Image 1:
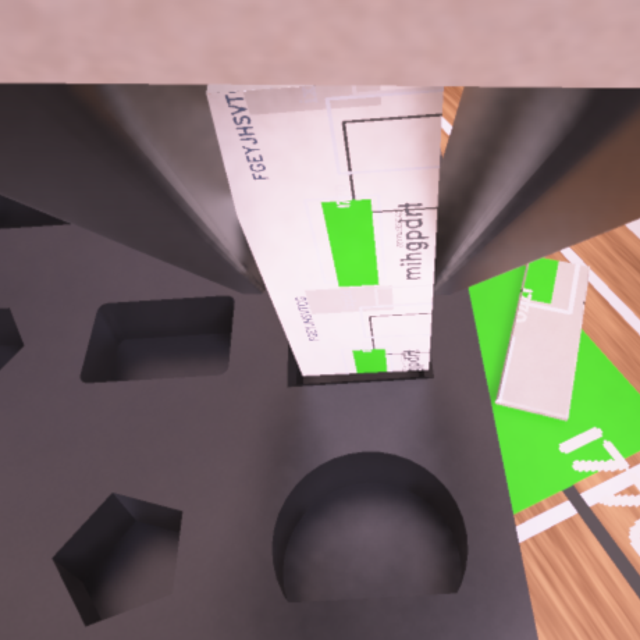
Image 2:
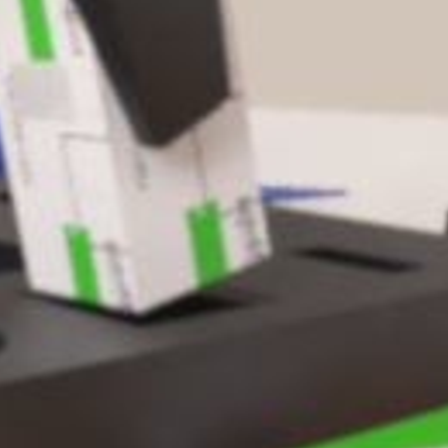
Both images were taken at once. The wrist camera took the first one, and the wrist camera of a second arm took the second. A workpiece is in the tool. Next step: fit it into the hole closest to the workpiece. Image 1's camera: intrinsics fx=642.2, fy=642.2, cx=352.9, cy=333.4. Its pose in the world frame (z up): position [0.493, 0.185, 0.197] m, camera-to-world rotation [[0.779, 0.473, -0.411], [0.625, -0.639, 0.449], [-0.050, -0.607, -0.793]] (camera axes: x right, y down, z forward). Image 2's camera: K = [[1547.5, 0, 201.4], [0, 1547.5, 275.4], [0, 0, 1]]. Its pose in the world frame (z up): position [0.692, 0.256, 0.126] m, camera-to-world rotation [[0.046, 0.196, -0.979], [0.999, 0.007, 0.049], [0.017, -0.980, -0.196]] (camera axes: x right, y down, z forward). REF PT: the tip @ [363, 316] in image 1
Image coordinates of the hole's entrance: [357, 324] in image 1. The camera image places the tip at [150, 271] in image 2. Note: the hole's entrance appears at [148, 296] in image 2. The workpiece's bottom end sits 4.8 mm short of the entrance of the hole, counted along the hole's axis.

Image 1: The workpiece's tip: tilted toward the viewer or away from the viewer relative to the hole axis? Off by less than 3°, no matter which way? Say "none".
away

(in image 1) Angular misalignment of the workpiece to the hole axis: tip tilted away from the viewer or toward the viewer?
away
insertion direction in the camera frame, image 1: [0.05, 0.61, 0.79]
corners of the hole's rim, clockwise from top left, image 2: [24, 293], [155, 271], [273, 298], [140, 324]

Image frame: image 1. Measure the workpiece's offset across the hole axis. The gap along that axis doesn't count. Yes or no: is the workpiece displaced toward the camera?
Yes
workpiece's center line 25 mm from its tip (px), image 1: [355, 262]
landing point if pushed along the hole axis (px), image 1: [364, 328]
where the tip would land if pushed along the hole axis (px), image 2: [149, 298]

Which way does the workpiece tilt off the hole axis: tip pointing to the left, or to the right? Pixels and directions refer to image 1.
right

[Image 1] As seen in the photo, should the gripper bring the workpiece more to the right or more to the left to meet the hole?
It should bring it more to the left.

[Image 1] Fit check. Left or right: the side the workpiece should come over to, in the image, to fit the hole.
Left

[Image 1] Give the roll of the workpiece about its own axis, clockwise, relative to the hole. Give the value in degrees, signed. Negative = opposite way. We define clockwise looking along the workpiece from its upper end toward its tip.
2
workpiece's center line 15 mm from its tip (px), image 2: [135, 188]
